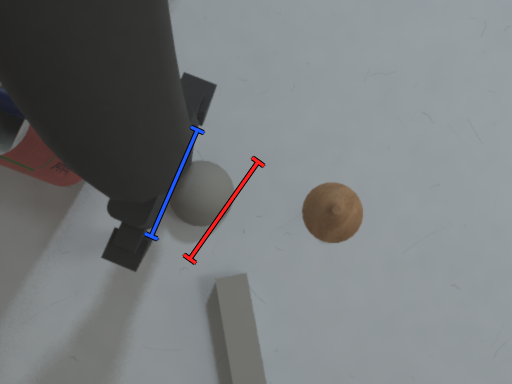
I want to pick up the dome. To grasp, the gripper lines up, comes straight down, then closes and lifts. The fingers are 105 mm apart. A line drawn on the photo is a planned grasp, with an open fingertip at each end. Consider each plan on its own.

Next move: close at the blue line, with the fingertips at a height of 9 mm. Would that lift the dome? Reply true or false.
false

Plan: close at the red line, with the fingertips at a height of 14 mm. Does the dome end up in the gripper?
No.
